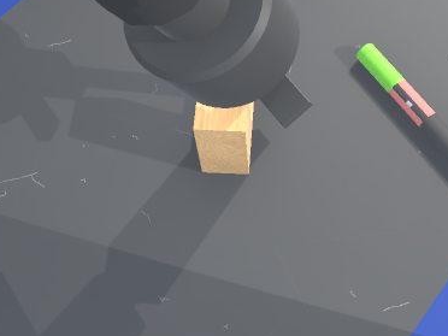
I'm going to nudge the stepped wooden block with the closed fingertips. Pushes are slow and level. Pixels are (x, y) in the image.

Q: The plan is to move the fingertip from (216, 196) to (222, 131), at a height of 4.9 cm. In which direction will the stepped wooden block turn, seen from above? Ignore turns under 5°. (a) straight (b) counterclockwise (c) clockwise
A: a
